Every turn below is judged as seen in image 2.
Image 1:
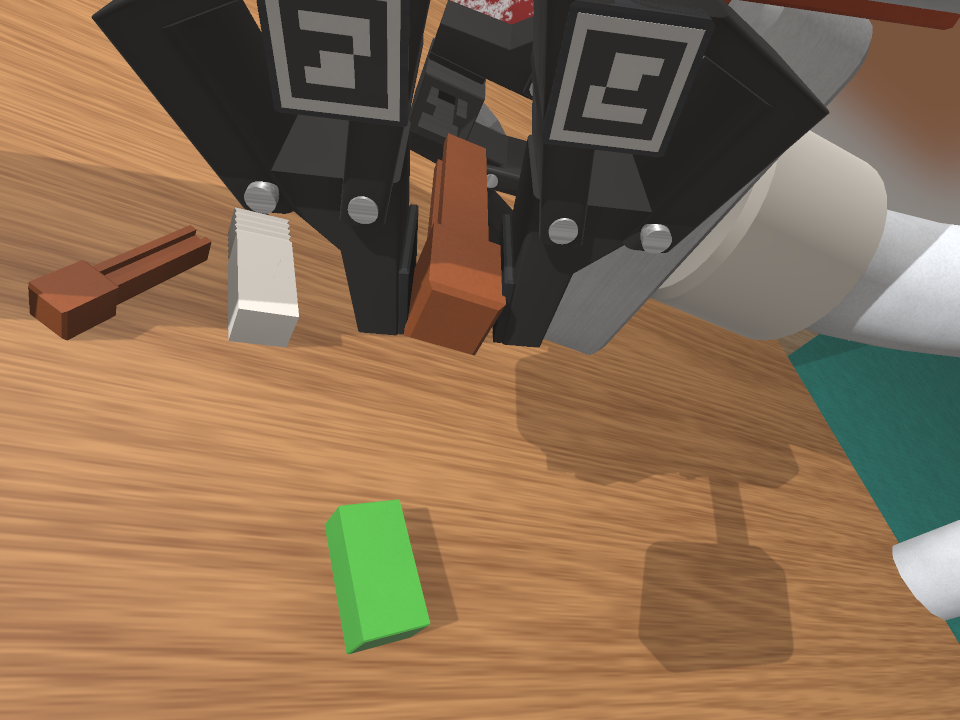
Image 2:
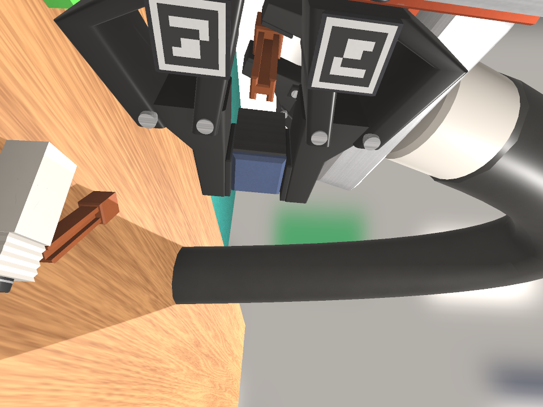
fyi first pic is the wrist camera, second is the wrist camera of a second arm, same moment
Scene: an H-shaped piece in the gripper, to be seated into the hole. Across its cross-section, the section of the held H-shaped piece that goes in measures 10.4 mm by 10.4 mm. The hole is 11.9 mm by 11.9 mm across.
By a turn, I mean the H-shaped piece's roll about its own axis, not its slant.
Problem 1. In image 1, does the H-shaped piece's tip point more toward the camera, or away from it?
Away
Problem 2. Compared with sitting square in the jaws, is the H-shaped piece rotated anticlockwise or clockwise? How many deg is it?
16° anticlockwise
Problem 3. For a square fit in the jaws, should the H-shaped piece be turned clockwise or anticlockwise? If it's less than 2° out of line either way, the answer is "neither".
Clockwise
